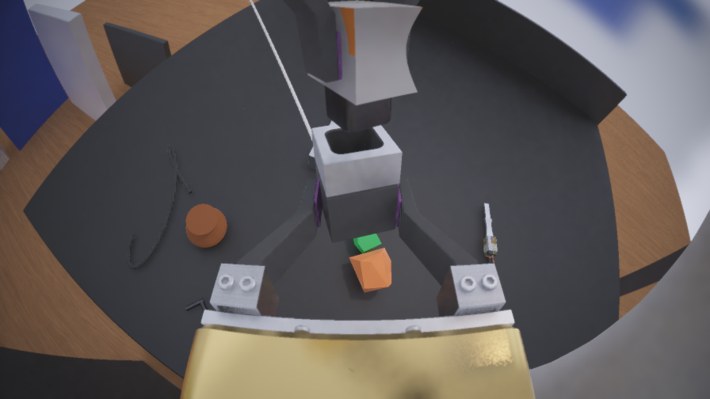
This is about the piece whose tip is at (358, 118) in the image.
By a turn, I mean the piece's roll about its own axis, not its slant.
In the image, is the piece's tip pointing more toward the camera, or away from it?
away
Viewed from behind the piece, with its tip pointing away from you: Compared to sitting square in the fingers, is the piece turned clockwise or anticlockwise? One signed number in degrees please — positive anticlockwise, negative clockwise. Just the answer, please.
-1
